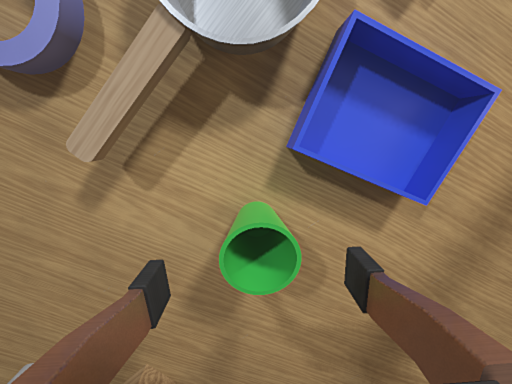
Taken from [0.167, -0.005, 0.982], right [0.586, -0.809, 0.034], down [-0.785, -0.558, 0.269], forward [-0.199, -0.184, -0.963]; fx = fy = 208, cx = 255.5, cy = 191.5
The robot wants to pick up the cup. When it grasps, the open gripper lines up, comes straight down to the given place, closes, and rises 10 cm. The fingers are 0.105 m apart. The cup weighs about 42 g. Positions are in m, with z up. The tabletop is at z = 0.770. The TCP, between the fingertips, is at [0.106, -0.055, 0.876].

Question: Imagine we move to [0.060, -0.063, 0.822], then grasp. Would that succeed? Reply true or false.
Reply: false
